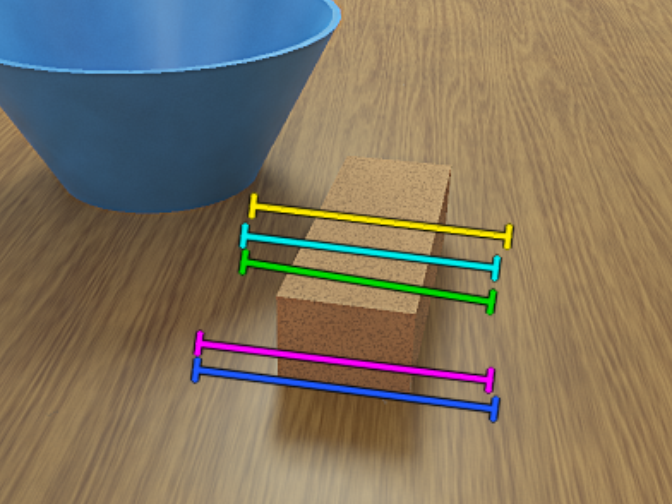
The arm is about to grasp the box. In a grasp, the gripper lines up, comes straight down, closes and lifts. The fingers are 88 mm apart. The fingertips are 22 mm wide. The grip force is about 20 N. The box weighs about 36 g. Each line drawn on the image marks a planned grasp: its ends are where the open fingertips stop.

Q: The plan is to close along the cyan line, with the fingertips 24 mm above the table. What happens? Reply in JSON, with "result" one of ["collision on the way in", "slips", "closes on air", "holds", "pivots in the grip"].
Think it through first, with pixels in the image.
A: Open fingertips: (244, 235) and (495, 268)
Way in: clear.
The fingers overlap it by 7 mm from their tips.
Width at the pads: 41 mm
Once gripped, the pads press on it head-on.
Weight: about 36 g
Center of mass: (373, 261), 9 mm horizontally from the middle of where it's gripped
The pads can hold that.
Answer: {"result": "holds"}
